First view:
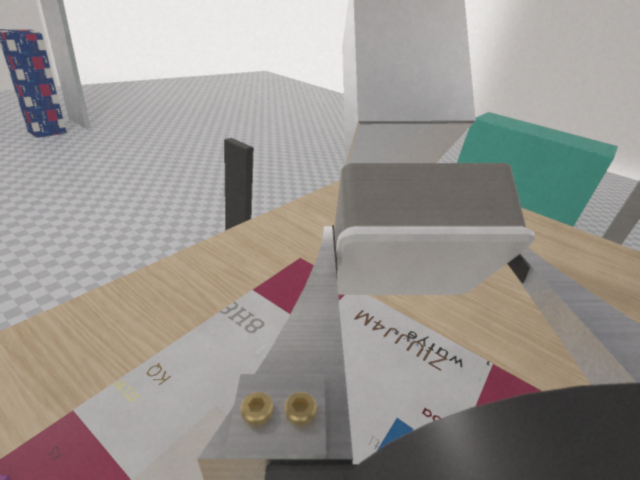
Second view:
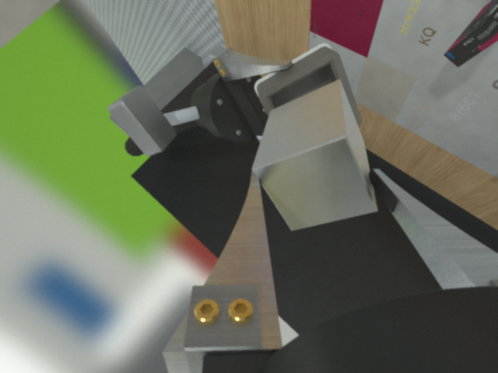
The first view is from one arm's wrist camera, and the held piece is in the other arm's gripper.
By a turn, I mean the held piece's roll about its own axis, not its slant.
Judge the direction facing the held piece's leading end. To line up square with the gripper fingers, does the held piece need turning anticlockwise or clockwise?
Anticlockwise
